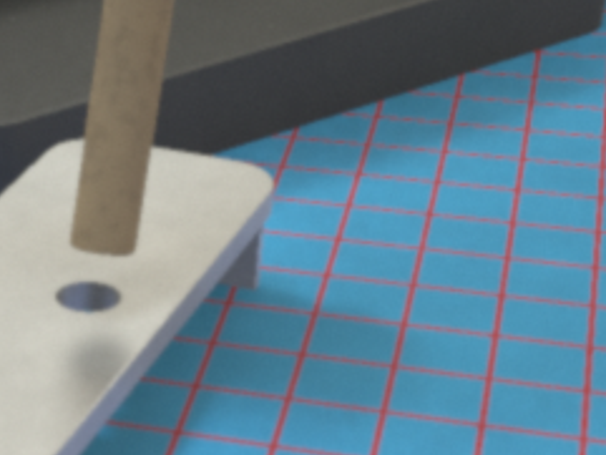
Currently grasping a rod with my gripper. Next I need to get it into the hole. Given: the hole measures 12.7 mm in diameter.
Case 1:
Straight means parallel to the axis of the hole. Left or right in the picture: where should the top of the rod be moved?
Left

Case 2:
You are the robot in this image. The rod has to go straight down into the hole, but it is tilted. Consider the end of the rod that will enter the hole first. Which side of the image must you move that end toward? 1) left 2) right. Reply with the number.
2

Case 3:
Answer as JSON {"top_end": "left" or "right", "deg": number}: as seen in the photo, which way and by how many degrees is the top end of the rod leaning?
{"top_end": "right", "deg": 6}

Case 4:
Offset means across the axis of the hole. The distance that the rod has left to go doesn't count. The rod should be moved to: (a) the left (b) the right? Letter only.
a

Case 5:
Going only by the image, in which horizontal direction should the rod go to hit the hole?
Leftward

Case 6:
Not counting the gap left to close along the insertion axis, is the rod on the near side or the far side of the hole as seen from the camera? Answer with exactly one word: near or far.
near

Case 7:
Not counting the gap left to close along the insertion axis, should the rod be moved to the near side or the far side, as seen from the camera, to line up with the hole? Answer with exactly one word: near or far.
far

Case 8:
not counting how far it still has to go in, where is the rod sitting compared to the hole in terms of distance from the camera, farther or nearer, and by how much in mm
nearer, 3.0 mm

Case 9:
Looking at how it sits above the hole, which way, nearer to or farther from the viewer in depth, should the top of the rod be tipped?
Toward the viewer

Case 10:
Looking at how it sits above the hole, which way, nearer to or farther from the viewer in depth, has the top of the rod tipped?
Away from the viewer
